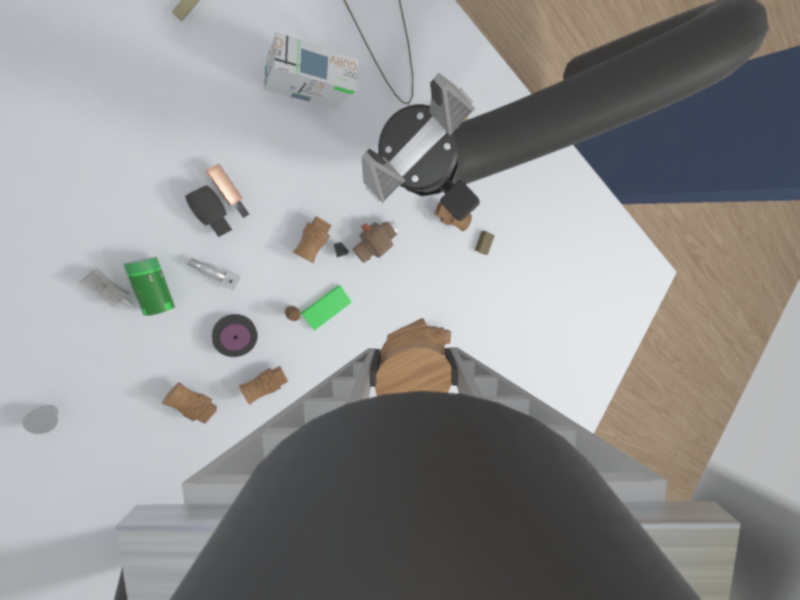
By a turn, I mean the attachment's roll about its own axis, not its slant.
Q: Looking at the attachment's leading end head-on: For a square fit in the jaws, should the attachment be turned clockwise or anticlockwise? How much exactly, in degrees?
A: 25.7° anticlockwise
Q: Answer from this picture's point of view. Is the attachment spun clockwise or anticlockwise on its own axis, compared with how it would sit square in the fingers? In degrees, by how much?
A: 25.7° anticlockwise
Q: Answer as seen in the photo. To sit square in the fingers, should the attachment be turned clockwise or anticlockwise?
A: Clockwise
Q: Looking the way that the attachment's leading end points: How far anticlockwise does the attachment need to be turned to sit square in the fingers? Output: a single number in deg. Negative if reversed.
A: -25.7
